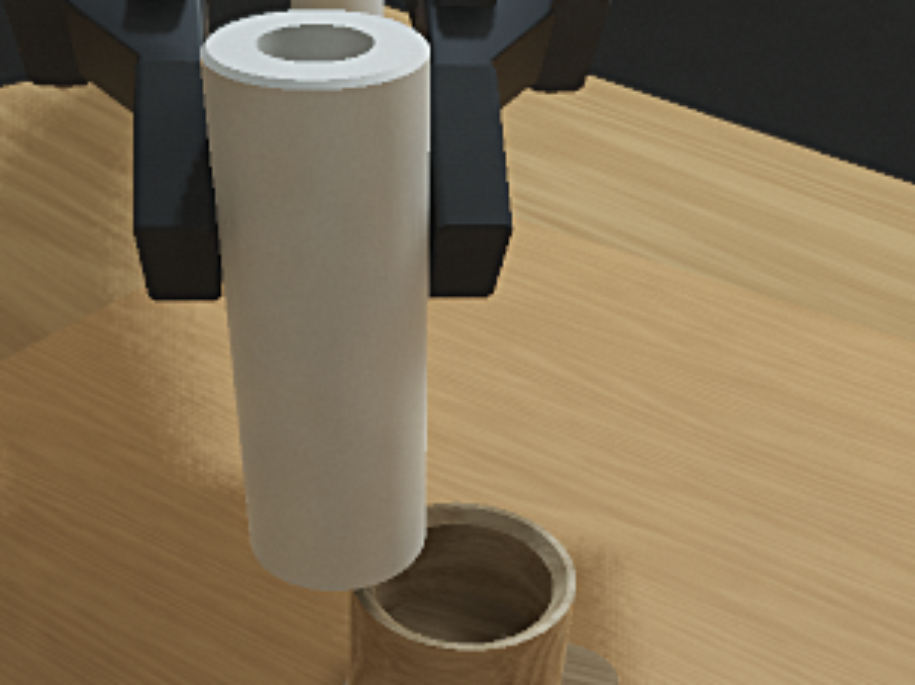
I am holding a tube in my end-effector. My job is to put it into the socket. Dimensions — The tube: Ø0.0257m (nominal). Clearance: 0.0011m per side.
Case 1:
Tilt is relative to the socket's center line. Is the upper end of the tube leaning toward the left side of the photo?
Yes
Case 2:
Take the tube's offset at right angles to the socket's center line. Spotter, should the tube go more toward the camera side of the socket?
No
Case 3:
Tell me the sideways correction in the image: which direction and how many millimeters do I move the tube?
Right, 19 mm
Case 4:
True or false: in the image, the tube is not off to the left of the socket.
False
